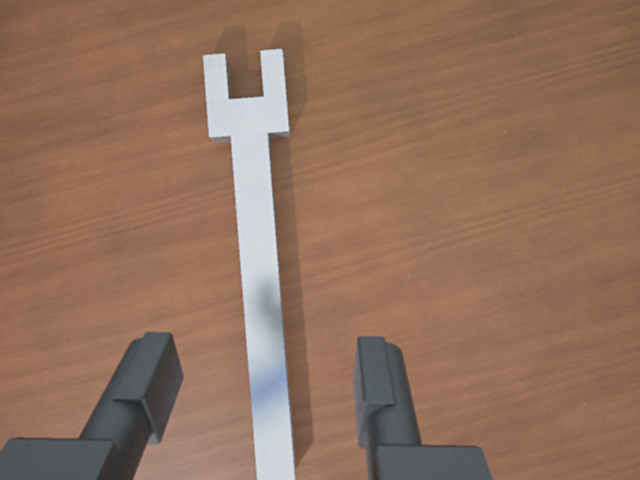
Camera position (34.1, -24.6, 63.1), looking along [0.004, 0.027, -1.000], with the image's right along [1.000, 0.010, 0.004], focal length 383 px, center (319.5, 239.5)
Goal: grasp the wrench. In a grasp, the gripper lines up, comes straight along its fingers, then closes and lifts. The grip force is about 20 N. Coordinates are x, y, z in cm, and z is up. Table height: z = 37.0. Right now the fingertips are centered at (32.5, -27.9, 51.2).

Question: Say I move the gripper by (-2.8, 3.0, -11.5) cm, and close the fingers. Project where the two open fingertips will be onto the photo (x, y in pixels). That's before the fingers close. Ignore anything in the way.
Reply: (201, 254) and (290, 256)

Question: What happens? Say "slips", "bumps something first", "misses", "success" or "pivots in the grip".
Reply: misses
